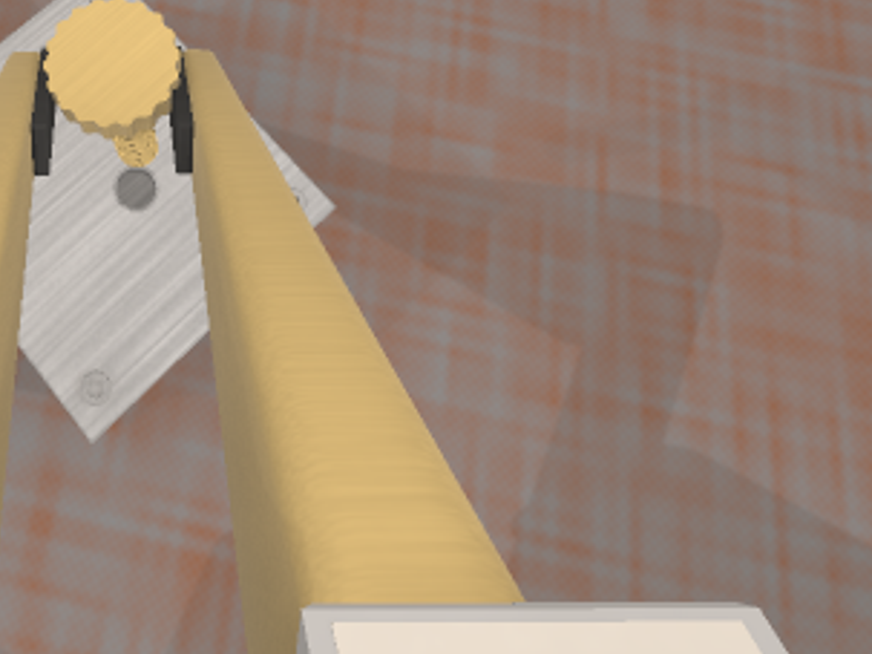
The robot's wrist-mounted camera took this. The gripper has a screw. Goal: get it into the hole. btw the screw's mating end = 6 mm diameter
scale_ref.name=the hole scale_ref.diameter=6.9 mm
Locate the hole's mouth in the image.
(136, 187)
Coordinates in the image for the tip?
(137, 147)
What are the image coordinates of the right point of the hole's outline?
(156, 187)
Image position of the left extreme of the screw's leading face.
(117, 147)
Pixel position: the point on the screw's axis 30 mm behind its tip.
(116, 78)
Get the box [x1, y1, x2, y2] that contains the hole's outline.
[116, 167, 156, 208]
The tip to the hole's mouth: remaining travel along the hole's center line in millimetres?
Unclear when looking along the axis: probably 23 to 39 mm. A side view would help.
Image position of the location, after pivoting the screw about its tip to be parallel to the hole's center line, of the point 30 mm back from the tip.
(144, 93)
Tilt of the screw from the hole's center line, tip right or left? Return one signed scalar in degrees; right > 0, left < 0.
6
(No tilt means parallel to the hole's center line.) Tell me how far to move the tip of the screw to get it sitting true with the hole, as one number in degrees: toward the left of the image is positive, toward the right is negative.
6°
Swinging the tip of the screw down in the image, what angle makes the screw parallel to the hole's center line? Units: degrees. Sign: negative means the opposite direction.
-3
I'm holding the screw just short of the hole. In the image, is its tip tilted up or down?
Down
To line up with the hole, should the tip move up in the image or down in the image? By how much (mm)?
Down, 1.3 mm
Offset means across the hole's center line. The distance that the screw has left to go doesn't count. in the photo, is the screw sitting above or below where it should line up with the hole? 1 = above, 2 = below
1
